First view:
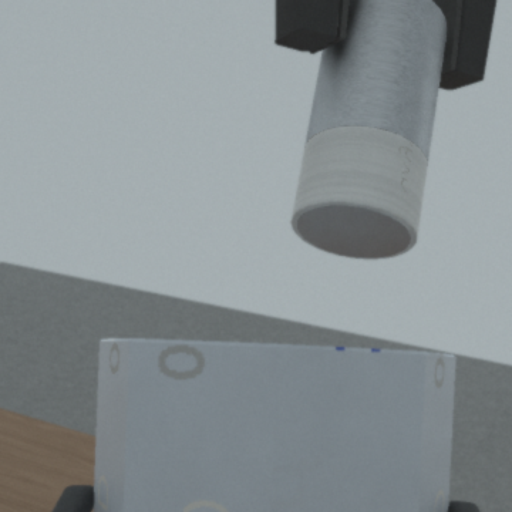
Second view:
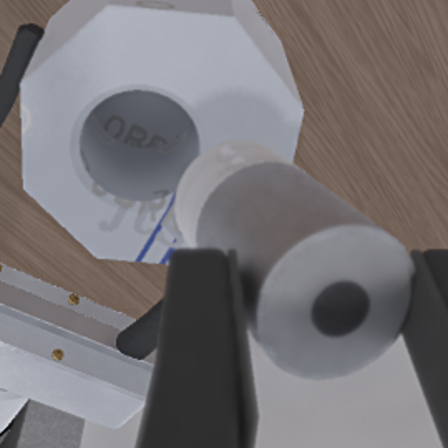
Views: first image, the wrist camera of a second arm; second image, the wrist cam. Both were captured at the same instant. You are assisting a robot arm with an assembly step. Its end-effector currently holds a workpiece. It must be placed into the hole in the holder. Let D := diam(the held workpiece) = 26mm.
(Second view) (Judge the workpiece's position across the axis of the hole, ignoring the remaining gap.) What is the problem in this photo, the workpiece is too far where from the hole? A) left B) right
B
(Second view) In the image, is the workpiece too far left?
No
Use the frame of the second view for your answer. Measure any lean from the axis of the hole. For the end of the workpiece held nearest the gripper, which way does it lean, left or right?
right
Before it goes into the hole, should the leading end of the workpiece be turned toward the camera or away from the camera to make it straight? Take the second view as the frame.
toward
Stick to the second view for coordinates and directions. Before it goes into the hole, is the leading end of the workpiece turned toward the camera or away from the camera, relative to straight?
away
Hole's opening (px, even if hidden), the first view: x=258, y=345
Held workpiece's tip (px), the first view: x=353, y=233
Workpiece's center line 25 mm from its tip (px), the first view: x=370, y=126
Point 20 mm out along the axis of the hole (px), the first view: x=262, y=241
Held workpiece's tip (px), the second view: x=234, y=200
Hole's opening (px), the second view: x=139, y=152
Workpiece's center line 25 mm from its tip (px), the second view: x=277, y=245
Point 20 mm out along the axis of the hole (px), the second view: x=135, y=194
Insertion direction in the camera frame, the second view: [0.02, -0.61, 0.79]
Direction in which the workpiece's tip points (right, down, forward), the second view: [-0.22, -0.44, 0.87]
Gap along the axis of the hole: 24 mm
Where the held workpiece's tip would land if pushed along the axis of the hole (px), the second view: x=228, y=149
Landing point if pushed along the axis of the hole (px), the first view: x=347, y=350
